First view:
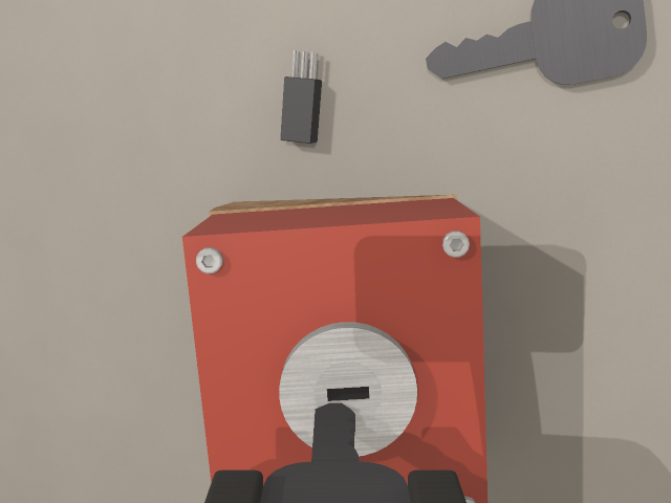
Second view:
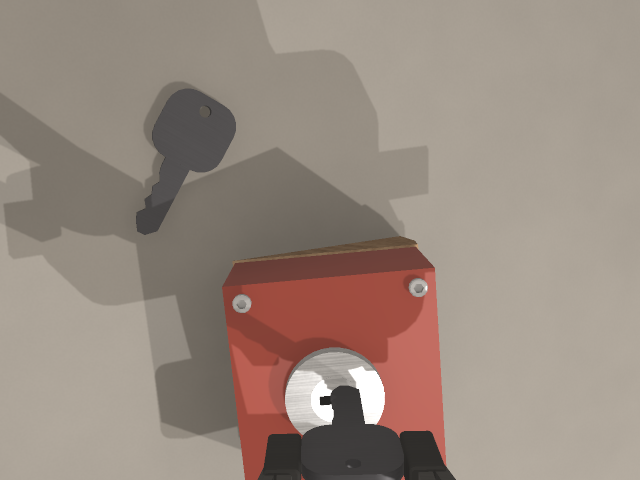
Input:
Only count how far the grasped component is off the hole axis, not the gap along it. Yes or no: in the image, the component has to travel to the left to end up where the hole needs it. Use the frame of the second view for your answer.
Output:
Yes

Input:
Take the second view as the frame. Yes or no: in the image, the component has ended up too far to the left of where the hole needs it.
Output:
No

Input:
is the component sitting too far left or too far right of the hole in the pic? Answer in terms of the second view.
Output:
too far right

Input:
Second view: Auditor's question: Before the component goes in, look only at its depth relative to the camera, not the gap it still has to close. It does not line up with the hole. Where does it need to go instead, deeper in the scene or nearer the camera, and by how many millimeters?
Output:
Deeper in the scene, 3 mm

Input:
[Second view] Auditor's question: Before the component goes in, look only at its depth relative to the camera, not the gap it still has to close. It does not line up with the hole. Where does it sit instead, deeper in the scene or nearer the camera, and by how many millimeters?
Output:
Nearer the camera, 3 mm

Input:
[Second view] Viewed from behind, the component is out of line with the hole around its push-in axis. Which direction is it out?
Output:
Clockwise

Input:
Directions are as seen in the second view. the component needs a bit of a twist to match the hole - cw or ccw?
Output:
ccw
